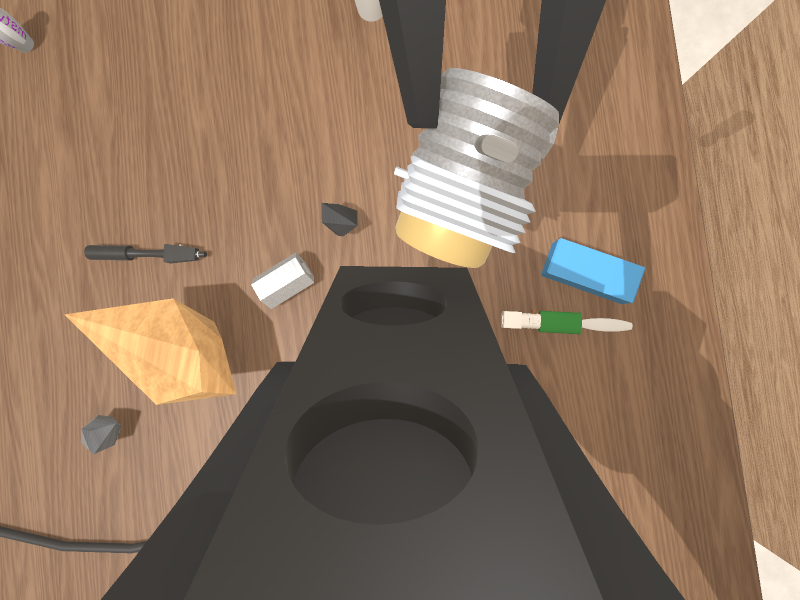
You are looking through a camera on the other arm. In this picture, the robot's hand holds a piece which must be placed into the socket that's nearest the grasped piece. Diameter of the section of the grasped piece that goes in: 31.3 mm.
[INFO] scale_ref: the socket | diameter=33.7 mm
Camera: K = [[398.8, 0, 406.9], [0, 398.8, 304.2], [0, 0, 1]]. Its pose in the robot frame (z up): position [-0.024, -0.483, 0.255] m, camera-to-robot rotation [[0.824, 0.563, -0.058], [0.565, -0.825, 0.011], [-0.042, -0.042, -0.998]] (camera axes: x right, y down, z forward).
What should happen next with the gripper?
Tilt the piece's rear end 19° left and 2° to the near side, pivoting on its tip. Move the piece 14.0 mm left and 12.0 mm to the near side. Then guide it straight in.
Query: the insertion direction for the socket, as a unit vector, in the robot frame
[0.48, -0.75, -0.45]
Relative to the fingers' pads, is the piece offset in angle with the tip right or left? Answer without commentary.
Left
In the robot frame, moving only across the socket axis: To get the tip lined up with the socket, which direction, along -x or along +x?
-x
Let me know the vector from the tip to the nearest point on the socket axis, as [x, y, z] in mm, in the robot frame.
[-8.6, -12.1, 11.0]
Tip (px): (438, 247)
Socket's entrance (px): (393, 300)
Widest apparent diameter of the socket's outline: 107 px
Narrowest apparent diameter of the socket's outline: 44 px
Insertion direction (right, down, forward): [-0.01, 0.91, 0.42]
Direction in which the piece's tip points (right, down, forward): [-0.35, 0.86, 0.37]
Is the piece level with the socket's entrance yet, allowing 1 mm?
No
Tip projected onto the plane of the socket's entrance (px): (436, 287)
